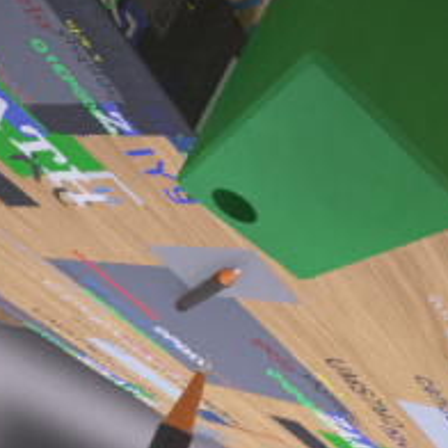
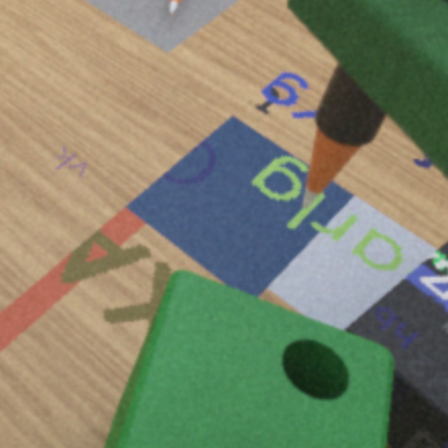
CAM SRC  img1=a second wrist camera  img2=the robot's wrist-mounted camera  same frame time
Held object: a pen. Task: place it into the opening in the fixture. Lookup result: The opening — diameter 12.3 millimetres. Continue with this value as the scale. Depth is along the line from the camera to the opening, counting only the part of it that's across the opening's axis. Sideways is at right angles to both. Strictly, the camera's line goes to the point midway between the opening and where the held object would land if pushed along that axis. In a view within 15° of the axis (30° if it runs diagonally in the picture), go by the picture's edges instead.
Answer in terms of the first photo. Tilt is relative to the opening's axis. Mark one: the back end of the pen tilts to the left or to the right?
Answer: right
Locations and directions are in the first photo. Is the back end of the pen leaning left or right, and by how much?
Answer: Right, 2°
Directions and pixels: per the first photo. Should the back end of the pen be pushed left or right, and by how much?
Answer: Left, 2°
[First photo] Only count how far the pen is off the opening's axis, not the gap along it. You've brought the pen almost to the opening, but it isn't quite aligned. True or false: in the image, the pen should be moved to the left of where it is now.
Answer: True
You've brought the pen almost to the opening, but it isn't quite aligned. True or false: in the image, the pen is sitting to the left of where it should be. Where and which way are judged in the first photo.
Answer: False
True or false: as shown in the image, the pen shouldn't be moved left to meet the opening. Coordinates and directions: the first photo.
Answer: False
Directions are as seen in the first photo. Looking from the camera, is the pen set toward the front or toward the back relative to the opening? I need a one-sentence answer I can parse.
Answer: It is set toward the back.
